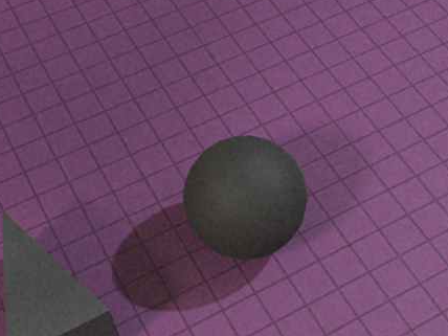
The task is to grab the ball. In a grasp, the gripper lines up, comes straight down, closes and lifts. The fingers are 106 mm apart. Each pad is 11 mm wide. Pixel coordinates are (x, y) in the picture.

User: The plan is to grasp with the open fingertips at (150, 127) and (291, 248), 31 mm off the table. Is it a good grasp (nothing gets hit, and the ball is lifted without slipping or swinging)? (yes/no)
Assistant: yes
